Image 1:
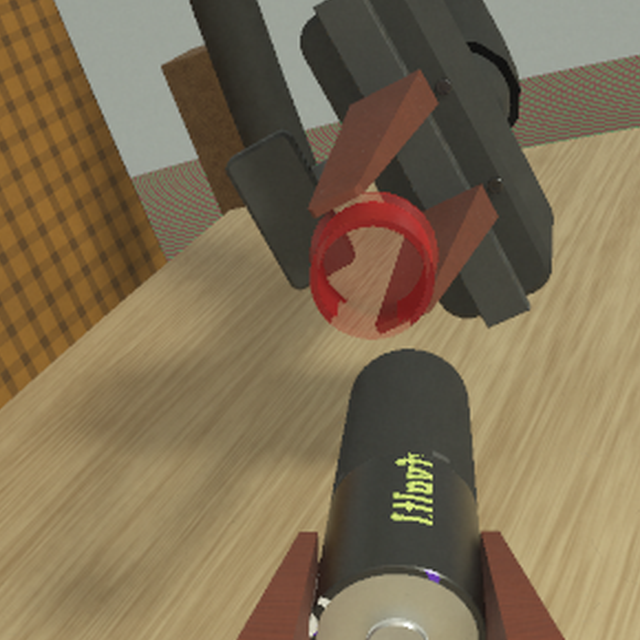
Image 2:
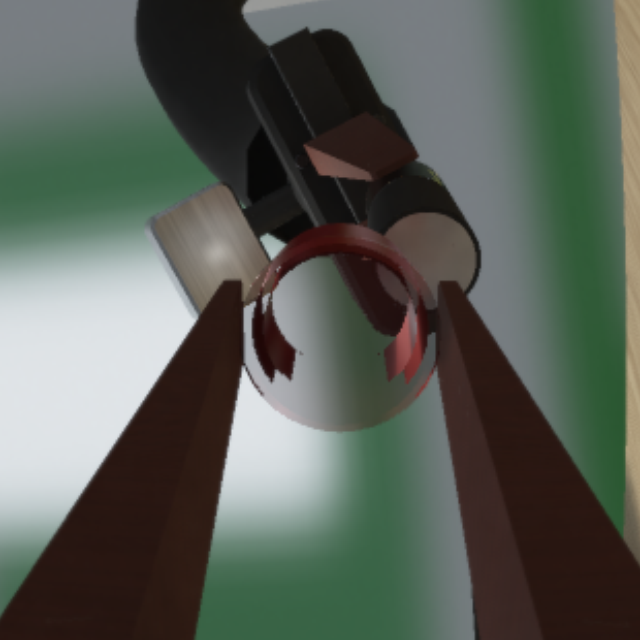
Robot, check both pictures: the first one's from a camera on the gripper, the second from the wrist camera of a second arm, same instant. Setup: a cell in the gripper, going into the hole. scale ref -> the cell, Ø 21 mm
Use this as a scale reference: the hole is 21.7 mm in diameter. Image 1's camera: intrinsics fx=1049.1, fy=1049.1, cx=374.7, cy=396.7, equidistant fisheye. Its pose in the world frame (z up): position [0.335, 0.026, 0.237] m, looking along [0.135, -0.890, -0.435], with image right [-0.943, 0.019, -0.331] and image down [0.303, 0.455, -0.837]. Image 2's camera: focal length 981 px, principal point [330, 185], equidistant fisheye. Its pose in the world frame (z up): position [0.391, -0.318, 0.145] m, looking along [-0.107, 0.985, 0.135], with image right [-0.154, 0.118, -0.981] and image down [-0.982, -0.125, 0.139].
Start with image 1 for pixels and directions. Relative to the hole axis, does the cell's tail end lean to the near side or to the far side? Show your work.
If it were straight, the cell would be seen about 22° from end-on
It's seen about 23° from end-on
Its tail end leans 23 - 22 = 1° to the far side, so its tip points to the near side
Answer: Far side
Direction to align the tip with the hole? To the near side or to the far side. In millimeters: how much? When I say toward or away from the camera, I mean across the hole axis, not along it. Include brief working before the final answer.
Tip at [409, 404], hole at [372, 280]
Gap along the axis ≈ 29.5 mm
Pushed straight in, it lands at [407, 350]
Its miss has a component of 69.6 px to the far side
Scale that way ≈ 4.79 px/mm
Offset = 69.6 / 4.79 = 14.5 mm
Answer: Near side, 14.5 mm
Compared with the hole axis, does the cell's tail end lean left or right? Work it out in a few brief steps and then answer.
Tip at [409, 404]
50 mm back along its center line: [401, 553]
If it were straight, that would be at [414, 543]
The difference has a component of 12.0 px left
At about 7.56 px/mm, that's 12.0 / 7.56 = 1.6 mm
Its tail end leans asin(1.6 / 50) = 2° that way, so its tip points right
Answer: Left
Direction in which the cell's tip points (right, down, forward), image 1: [0.05, -0.39, 0.92]
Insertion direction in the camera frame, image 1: [0.02, -0.36, 0.93]
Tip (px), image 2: [426, 261]
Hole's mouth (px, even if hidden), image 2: [340, 300]
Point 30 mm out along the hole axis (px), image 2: [340, 264]
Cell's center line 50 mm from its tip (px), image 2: [410, 213]
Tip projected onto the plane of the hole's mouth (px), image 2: [442, 295]
